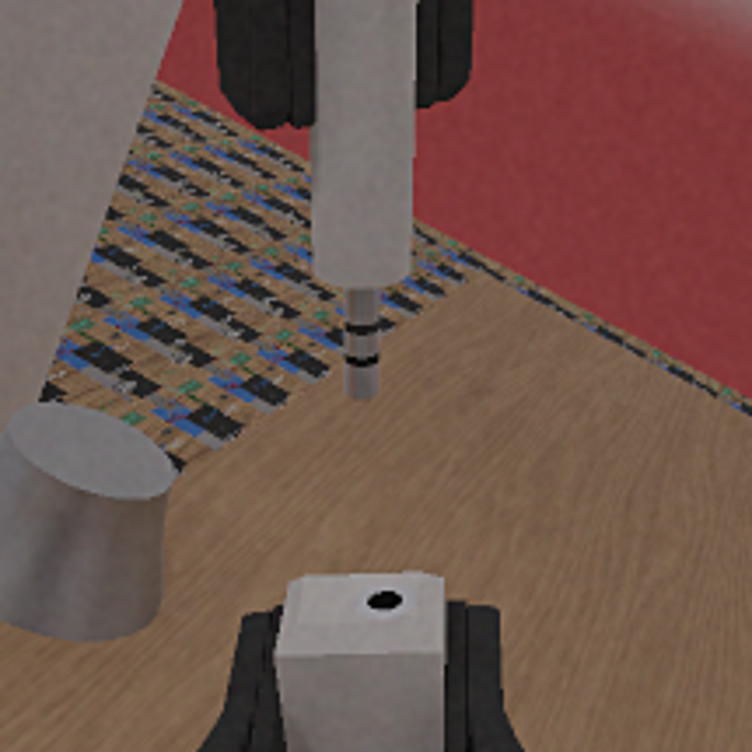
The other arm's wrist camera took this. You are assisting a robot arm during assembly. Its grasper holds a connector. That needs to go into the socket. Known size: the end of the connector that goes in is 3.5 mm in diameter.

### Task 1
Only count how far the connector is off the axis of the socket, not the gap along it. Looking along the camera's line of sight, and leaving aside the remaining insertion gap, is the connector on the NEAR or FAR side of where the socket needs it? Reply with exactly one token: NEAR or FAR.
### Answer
FAR

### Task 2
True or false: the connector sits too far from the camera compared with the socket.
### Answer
True

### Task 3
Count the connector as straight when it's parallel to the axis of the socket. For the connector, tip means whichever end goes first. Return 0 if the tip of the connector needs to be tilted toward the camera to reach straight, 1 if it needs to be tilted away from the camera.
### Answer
0
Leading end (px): [361, 395]
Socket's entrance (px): [384, 601]
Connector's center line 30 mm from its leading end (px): [361, 102]
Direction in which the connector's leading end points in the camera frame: [0.01, 0.83, 0.56]
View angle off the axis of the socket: 56 degrees

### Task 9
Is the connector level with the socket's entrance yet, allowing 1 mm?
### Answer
No
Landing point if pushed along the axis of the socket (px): [379, 593]
